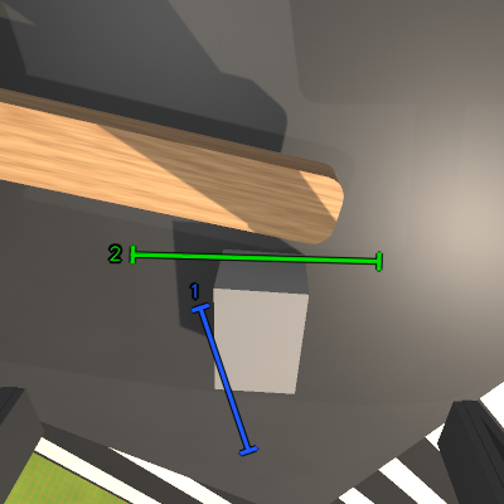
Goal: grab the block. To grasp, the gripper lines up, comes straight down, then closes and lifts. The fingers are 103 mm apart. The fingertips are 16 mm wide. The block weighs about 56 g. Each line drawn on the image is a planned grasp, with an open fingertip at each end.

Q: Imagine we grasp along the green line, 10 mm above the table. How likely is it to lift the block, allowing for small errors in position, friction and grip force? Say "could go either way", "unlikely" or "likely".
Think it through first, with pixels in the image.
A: Open fingertips: (132, 254) and (379, 261)
Way in: clear.
The fingers overlap it by 22 mm from their tips.
Width at the pads: 35 mm
Once gripped, the pads press on it head-on.
Weight: about 56 g
Center of mass: (259, 322), 26 mm horizontally from the middle of where it's gripped
The pads can hold that.
Answer: likely
